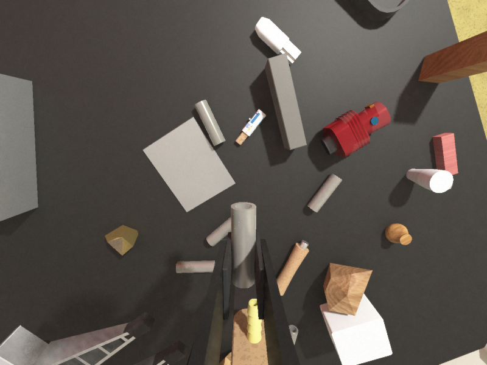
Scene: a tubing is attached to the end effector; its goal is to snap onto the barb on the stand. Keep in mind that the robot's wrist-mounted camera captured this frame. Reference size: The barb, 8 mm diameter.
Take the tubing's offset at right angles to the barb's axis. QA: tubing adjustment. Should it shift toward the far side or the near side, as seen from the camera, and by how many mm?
Near side, 2.4 mm
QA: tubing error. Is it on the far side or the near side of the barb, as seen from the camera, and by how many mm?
Far side, 2.4 mm
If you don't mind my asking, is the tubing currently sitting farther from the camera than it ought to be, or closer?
farther
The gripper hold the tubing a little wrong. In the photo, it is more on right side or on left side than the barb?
Left side
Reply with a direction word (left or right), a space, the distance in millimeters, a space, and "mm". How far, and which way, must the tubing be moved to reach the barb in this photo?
right 6.0 mm
